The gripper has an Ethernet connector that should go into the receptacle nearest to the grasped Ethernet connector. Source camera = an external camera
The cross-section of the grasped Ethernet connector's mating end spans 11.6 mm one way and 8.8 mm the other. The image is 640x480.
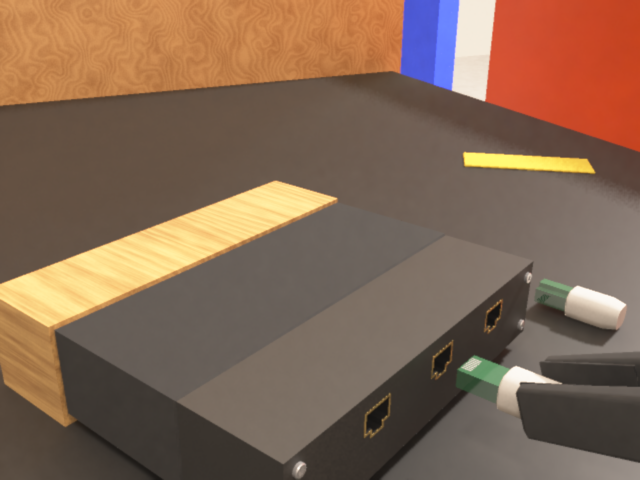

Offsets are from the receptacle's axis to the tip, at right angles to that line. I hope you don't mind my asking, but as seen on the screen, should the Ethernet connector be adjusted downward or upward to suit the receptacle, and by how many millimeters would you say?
Upward, 0.7 mm

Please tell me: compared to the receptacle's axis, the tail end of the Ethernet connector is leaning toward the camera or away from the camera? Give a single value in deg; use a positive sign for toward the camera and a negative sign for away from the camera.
+1

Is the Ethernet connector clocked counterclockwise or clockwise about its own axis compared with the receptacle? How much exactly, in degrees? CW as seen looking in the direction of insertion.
Clockwise, 1°

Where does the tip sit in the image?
[464, 370]

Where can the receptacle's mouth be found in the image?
[442, 359]

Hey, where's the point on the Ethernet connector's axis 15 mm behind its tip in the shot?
[506, 387]

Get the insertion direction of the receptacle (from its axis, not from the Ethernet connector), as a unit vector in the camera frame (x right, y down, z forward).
[-0.78, -0.26, 0.57]

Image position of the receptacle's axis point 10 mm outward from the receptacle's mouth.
[468, 370]

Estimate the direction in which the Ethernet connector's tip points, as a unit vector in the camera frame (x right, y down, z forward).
[-0.78, -0.25, 0.58]

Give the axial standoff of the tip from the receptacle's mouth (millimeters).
8.6 mm

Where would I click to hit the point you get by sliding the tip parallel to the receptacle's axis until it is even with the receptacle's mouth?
[441, 361]

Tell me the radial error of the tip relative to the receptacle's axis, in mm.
0.8 mm
